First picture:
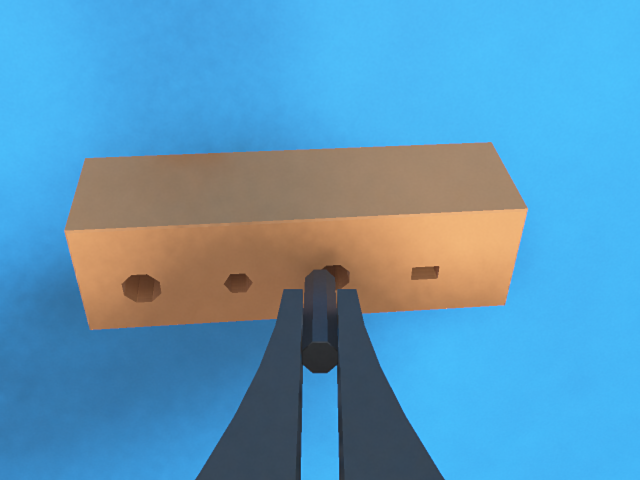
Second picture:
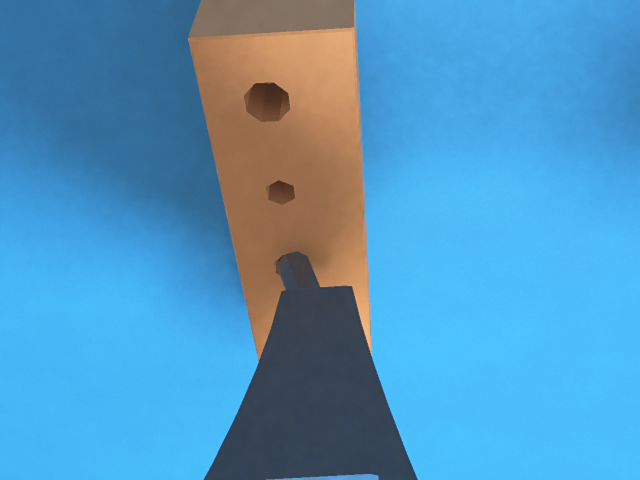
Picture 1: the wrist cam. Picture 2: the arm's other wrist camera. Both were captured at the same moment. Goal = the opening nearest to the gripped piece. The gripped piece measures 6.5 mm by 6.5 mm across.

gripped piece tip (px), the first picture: [319, 283]
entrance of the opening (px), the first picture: [332, 278]
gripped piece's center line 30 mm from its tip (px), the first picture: [319, 355]
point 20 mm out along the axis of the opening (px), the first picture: [344, 345]
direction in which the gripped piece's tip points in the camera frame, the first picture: [0.00, -0.37, 0.93]
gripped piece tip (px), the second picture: [293, 264]
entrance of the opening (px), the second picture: [291, 267]
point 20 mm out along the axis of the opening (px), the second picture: [285, 338]
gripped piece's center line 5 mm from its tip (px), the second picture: [298, 278]
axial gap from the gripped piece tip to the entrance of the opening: 2.2 mm
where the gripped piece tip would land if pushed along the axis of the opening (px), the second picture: [293, 257]
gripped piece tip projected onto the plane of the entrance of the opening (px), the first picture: [318, 276]
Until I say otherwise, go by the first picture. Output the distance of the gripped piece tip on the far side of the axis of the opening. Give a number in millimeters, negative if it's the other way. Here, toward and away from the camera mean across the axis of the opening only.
-1.2
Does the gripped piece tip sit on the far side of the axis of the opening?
no
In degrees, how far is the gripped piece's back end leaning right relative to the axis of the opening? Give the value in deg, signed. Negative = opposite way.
-3
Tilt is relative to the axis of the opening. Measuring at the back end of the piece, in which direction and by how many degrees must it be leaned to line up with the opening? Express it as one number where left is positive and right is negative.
-3°
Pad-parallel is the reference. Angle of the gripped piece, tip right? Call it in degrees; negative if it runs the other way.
0
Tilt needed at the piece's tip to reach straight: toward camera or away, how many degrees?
Toward, 17°
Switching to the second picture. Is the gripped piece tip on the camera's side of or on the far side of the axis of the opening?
camera's side
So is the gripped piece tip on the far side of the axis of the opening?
no
